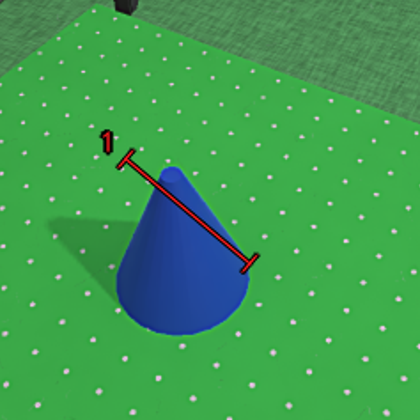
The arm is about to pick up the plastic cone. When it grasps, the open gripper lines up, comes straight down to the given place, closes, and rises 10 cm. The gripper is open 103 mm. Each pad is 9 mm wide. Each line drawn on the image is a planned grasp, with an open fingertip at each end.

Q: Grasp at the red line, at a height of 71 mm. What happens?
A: It's held firmly, and lifts cleanly.
